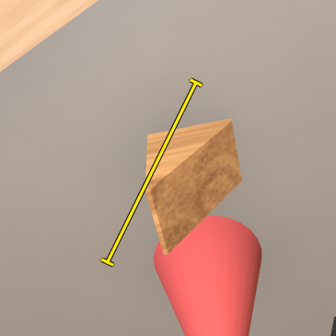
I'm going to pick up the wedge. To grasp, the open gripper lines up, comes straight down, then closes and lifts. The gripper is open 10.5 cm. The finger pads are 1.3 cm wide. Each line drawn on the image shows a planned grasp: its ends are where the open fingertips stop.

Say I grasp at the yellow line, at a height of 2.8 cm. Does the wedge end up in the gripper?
No
